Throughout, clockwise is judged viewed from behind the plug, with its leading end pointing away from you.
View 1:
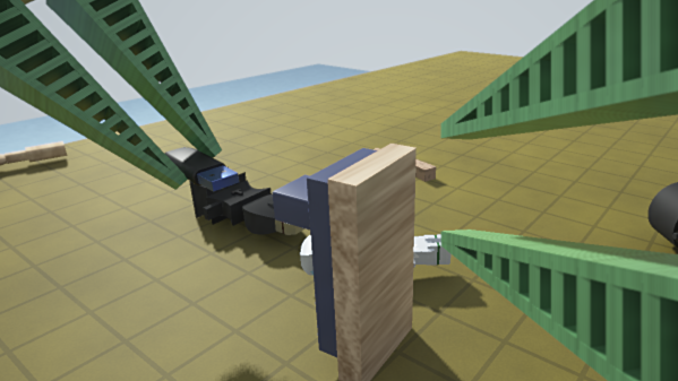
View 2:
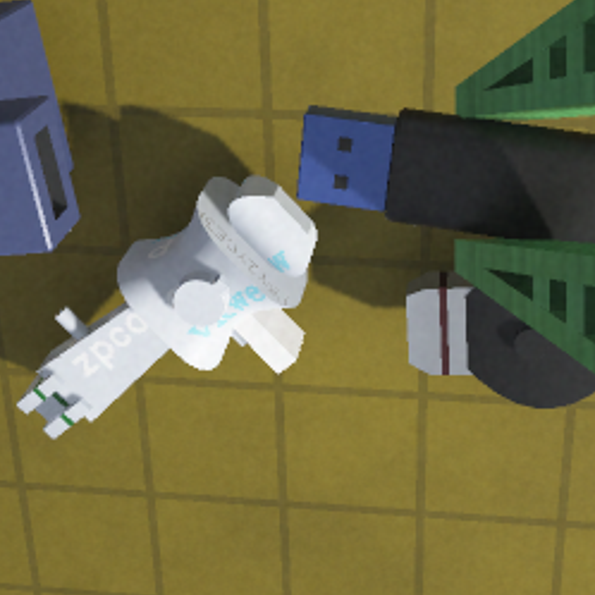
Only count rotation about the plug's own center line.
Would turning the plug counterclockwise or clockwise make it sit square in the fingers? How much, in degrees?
21 deg clockwise
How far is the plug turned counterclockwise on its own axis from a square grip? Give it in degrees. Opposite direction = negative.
21
